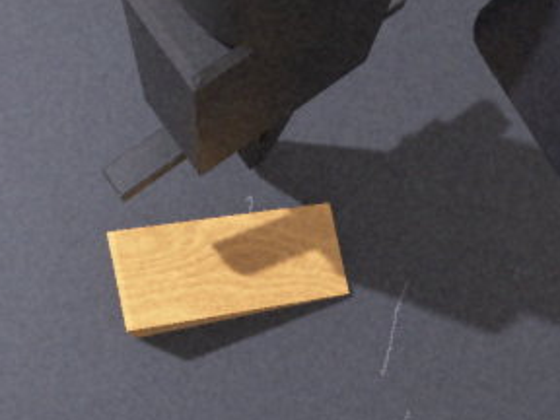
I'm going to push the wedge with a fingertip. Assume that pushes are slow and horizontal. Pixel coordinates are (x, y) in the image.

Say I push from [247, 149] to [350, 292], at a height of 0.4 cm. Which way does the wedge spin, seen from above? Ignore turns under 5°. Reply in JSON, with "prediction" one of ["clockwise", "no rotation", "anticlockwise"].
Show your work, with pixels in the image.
In the image, it goes mostly down.
The center of mass is at [203, 272].
The push's line passes right of the center of mass.
Pushing down, right of the center of mass, turns it clockwise.
Answer: {"prediction": "clockwise"}
